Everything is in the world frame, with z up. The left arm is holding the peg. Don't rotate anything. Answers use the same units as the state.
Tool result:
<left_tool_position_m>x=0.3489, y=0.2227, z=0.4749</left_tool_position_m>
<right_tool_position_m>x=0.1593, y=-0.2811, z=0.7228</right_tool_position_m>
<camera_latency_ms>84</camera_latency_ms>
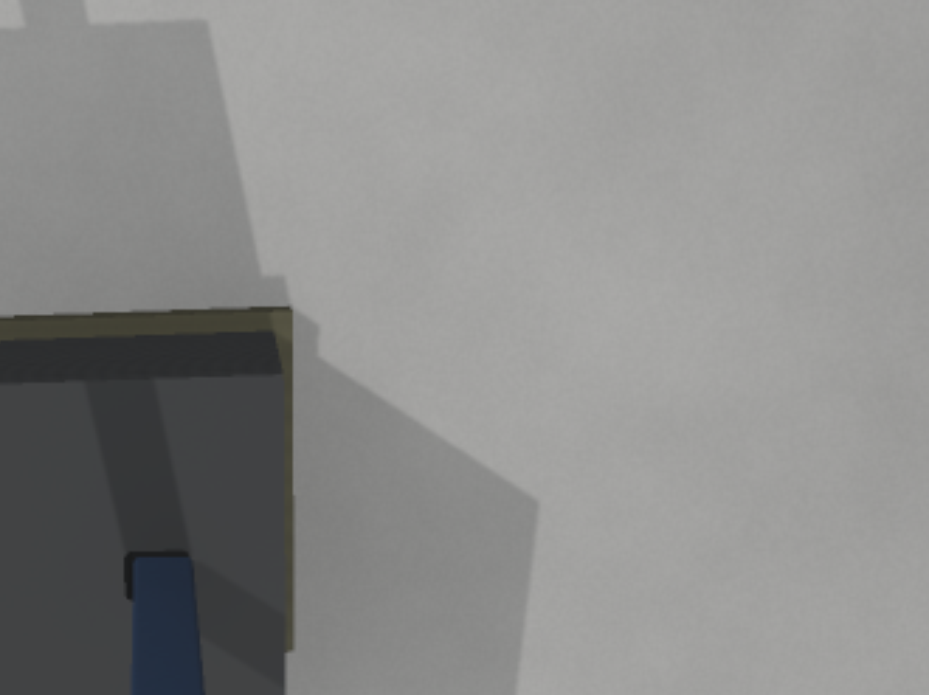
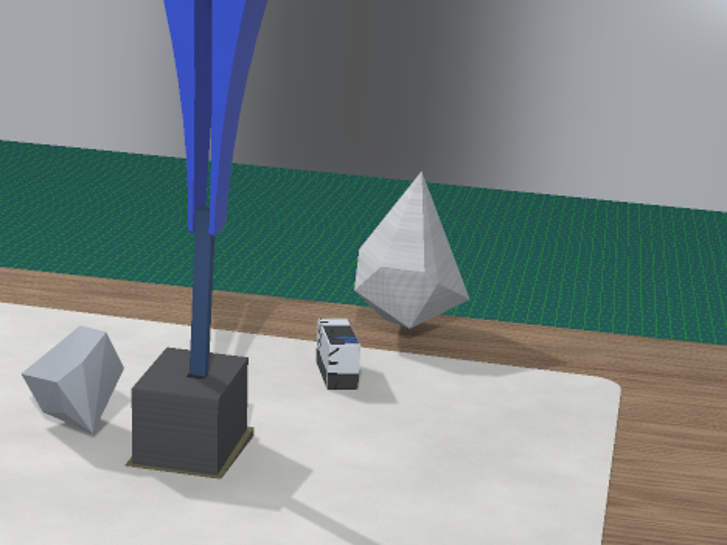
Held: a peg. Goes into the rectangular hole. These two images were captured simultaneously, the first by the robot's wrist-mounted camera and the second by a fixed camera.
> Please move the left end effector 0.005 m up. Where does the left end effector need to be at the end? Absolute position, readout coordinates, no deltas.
x=0.3489, y=0.2227, z=0.4799
